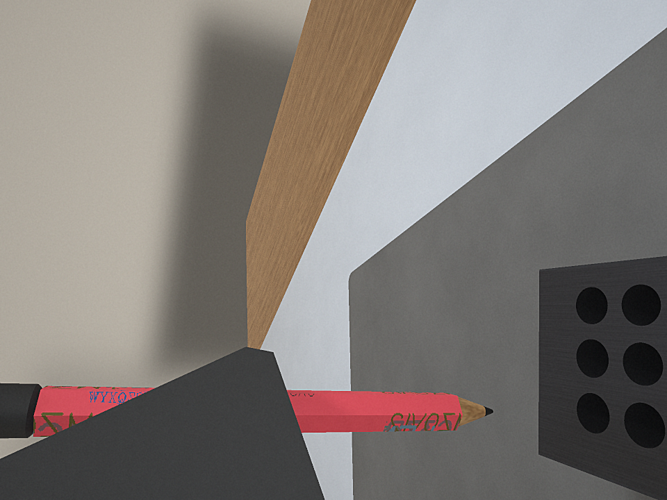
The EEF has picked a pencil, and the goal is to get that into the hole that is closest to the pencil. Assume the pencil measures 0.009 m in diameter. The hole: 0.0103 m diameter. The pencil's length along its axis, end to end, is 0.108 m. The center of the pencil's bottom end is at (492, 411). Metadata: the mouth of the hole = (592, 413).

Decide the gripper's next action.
It's lined up and straight, so slide it straight in.
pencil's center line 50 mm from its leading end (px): (296, 410)
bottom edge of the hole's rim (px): (595, 433)
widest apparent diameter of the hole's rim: 42 px
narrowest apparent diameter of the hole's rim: 31 px
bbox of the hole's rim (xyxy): [576, 392, 609, 433]
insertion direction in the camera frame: [0.93, 0.12, 0.34]
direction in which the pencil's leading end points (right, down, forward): [0.93, 0.12, 0.34]
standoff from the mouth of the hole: 32.5 mm
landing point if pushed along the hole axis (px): (591, 411)
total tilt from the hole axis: 0°
